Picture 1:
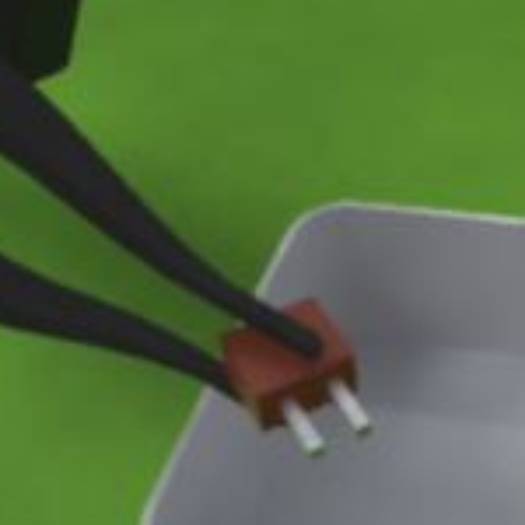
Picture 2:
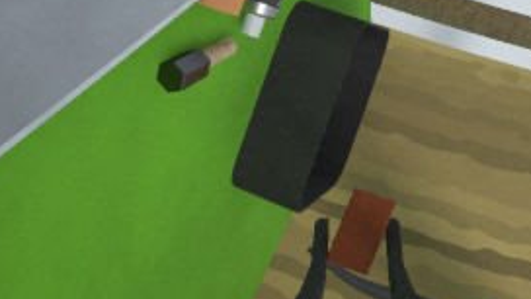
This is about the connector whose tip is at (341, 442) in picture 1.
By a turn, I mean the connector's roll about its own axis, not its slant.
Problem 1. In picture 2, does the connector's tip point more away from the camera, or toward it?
Away

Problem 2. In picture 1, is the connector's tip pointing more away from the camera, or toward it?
Toward

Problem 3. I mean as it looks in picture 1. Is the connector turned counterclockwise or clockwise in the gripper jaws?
Counterclockwise
